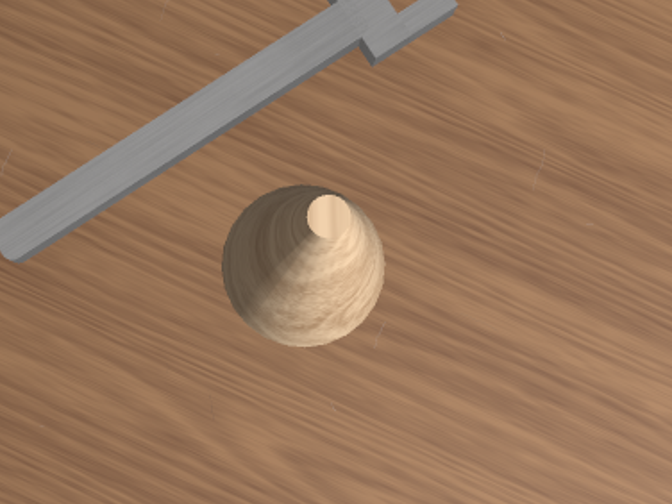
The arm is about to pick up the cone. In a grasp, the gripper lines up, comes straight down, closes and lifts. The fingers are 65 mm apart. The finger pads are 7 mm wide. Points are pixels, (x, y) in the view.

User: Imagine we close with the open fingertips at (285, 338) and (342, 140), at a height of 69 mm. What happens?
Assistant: It's held firmly, and lifts cleanly.
